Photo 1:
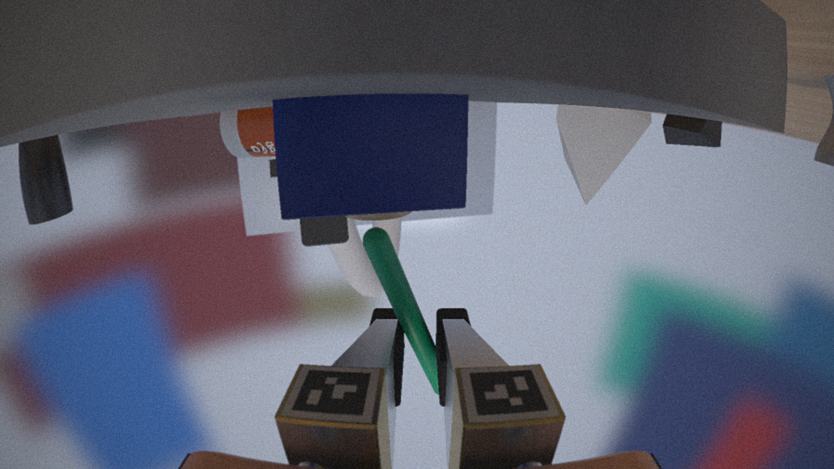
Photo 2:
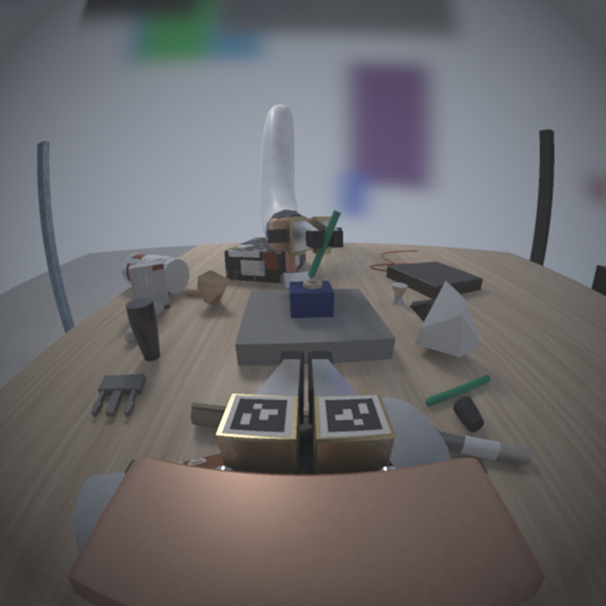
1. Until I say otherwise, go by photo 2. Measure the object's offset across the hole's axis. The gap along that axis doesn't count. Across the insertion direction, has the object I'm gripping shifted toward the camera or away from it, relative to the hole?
It has shifted away from the camera.

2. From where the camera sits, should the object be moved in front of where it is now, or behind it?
in front

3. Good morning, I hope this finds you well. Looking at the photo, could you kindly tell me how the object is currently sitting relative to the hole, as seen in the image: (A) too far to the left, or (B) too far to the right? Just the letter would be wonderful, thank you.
A

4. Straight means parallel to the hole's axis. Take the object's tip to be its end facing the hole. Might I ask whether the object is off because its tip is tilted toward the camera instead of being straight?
No

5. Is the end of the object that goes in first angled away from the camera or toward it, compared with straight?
away

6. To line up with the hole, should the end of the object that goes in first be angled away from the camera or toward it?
toward

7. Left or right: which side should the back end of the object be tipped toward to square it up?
Left

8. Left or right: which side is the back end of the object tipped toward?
Right
